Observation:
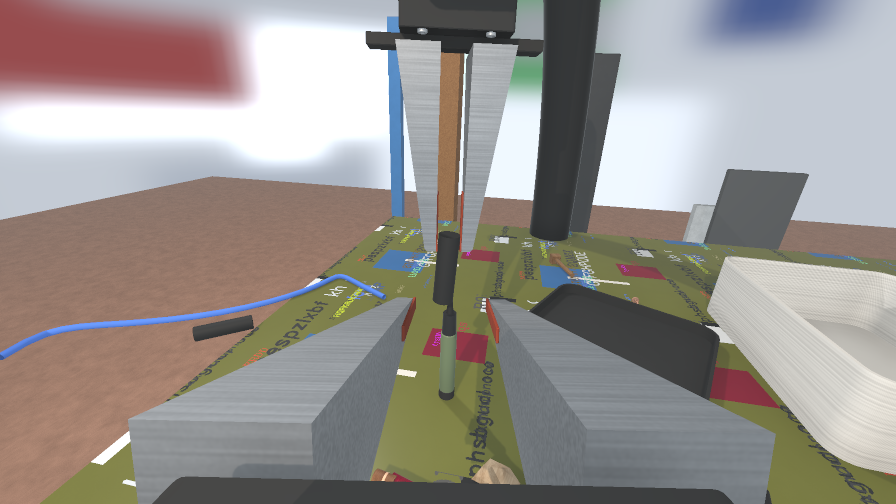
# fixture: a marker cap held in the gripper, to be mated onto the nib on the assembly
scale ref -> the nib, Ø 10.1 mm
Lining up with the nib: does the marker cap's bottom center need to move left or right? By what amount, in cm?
0.51 cm right

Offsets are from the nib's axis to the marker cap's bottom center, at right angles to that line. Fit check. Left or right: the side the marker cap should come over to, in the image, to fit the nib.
Right

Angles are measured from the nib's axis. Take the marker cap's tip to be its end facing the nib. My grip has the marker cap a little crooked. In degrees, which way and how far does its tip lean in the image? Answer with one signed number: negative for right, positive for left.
4°

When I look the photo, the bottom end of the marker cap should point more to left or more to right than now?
right

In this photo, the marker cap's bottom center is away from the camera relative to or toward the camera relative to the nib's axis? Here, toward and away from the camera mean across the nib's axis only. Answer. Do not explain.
toward
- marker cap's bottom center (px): [442, 300]
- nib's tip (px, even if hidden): [450, 299]
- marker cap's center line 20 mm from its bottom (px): [445, 273]
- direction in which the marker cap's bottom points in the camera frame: [-0.10, 0.92, 0.37]

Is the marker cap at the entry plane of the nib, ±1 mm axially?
yes
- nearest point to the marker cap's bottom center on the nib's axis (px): [450, 298]
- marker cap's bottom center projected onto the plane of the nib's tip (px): [442, 301]
